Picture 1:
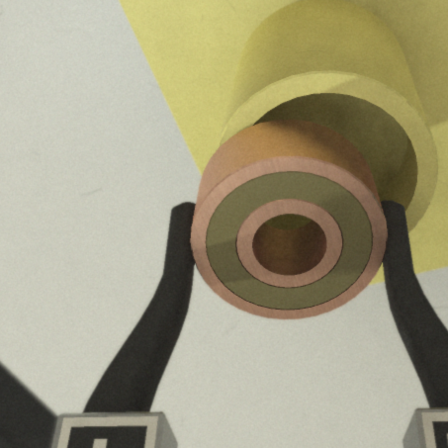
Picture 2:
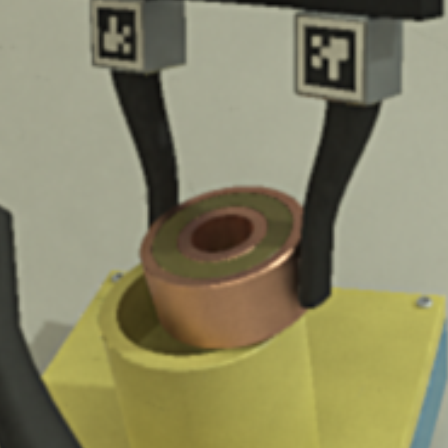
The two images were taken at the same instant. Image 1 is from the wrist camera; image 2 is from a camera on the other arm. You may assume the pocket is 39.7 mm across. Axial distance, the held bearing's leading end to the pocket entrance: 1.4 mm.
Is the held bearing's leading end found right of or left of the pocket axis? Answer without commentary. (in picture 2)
right
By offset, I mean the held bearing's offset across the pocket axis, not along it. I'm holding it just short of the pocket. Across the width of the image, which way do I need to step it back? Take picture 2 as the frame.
To the left.
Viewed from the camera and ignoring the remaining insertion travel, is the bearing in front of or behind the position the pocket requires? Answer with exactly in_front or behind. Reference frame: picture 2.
in_front
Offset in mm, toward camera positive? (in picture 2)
2 mm
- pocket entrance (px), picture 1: [325, 179]
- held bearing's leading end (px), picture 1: [287, 201]
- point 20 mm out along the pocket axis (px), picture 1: [327, 232]
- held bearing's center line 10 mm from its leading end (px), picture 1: [288, 226]
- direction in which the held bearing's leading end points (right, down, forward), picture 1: [-0.04, -0.54, 0.84]
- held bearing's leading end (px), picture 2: [237, 293]
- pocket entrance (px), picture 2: [198, 300]
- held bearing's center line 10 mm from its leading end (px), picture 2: [228, 258]
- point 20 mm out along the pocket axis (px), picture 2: [183, 230]
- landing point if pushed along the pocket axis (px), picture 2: [238, 298]
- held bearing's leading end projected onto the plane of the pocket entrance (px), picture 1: [287, 198]
